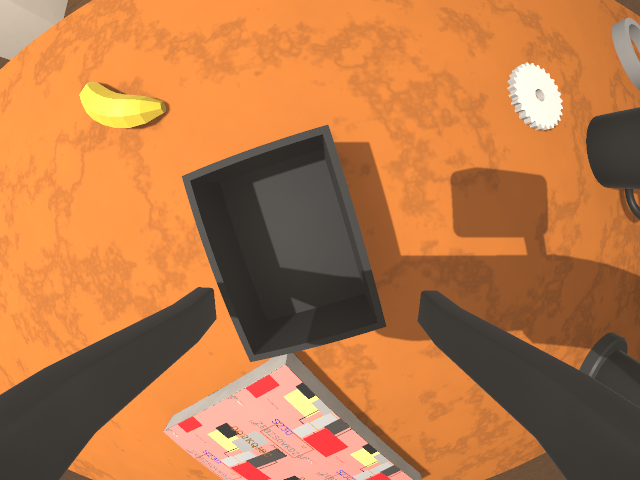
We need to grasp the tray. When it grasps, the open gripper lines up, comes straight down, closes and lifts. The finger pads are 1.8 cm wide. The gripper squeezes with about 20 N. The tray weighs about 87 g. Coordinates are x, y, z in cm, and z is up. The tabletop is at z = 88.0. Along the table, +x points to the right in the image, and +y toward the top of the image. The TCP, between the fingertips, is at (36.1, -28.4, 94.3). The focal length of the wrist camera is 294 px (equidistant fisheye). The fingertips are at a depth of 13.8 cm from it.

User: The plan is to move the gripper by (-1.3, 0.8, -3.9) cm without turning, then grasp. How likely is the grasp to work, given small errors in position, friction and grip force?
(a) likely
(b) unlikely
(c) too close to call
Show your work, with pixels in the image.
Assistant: Open fingertips: (215, 268) and (380, 271)
Their height above the table: 2.4 cm
Way in: clear.
The fingers overlap it by 2.8 cm from their tips.
Width at the pads: 8.7 cm
Once gripped, the pads press on it about 15° from head-on.
Weight: about 87 g
Center of mass: (289, 243), 1.8 cm horizontally from the middle of where it's gripped
The pads can hold that.
Answer: a

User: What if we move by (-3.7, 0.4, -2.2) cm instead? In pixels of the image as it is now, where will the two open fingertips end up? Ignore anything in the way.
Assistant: (170, 281) and (342, 287)

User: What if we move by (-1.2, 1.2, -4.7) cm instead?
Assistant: (220, 260) and (379, 262)

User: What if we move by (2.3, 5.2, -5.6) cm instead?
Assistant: (274, 197) and (428, 201)

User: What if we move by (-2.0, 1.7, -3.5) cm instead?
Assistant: (200, 255) and (369, 258)

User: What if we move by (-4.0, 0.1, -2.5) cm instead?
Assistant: (169, 284) and (337, 291)

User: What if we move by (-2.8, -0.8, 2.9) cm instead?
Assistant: (142, 337) and (373, 352)

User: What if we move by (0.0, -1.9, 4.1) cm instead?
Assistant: (190, 382) and (443, 385)

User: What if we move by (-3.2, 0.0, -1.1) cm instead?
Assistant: (170, 293) and (354, 300)
